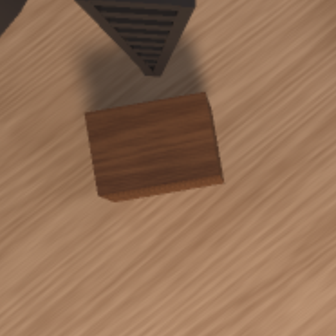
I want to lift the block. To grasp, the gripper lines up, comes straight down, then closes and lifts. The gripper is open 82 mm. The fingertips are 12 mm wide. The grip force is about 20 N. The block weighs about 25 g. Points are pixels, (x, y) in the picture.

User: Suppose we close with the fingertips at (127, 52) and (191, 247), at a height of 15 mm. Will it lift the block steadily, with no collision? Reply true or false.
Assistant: true
